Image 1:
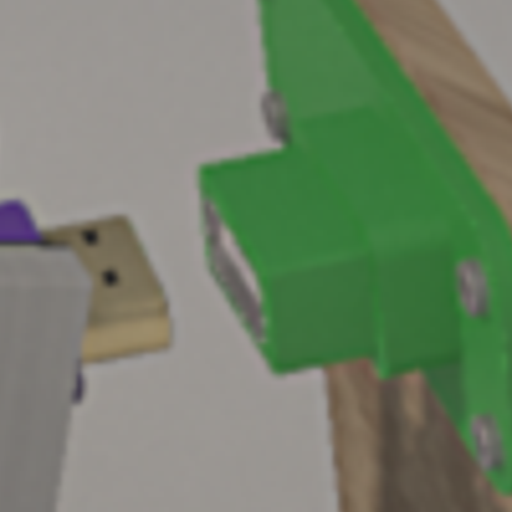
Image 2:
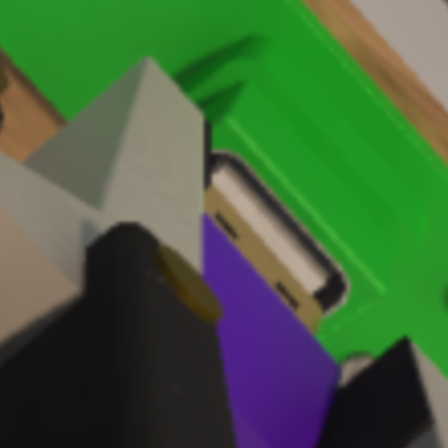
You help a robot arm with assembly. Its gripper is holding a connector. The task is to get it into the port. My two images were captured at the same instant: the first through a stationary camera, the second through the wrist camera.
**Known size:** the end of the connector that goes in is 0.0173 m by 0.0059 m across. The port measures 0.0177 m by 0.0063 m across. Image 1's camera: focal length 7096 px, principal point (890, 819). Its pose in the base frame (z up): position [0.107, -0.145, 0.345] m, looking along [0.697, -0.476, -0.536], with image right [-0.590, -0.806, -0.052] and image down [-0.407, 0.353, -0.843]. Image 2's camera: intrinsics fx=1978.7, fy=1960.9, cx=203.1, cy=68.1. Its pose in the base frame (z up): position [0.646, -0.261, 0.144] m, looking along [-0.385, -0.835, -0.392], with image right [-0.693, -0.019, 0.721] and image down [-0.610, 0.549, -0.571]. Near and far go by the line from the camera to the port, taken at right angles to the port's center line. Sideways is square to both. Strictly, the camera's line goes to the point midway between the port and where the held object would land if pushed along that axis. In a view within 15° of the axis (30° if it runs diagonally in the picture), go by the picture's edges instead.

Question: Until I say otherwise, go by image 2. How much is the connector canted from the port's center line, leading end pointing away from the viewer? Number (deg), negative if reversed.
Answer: 1.1
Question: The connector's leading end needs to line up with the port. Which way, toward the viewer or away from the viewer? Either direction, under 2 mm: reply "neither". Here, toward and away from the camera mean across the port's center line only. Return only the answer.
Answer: neither
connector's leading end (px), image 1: (149, 280)
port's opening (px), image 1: (233, 270)
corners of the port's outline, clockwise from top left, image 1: (202, 191), (258, 282), (266, 350), (210, 258)
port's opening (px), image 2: (264, 236)
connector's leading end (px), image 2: (240, 261)
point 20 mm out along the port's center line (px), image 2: (216, 345)
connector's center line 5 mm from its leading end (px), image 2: (227, 286)
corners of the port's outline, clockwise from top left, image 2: (171, 181), (223, 142), (357, 290), (303, 327)
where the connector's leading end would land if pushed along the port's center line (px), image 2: (256, 226)
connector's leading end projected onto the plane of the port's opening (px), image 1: (230, 263)
